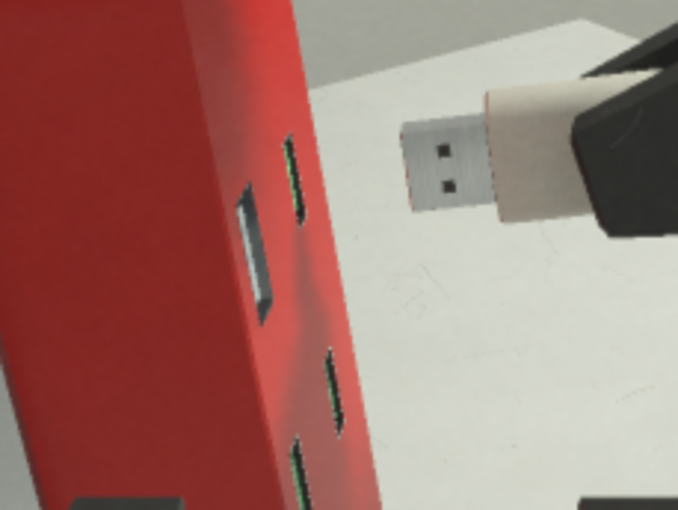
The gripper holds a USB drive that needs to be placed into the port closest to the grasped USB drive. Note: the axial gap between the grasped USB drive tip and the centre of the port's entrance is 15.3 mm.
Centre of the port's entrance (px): [294, 180]
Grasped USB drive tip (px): [406, 167]
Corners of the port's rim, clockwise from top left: [290, 132], [305, 215], [298, 229], [283, 144]
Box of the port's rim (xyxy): [283, 132, 305, 229]
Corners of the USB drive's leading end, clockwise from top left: [401, 121], [413, 201], [411, 213], [399, 132]
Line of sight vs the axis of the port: 76°
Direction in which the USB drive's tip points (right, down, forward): [-0.99, 0.11, 0.12]
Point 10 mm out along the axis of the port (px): [364, 174]
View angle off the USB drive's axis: 84°
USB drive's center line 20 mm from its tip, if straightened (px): [549, 154]
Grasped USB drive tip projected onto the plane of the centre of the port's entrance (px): [300, 177]

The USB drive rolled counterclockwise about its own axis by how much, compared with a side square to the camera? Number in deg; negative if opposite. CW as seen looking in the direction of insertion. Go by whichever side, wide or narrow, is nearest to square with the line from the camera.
20

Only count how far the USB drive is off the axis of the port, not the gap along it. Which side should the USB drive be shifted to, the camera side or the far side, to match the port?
The camera side, 3.4 mm.

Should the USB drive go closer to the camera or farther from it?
Closer

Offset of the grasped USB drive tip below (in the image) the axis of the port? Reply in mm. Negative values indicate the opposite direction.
-0.4

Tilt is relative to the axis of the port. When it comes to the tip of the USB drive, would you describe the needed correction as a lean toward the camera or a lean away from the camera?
Away

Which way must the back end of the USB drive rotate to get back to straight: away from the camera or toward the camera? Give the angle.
Toward the camera, 4°
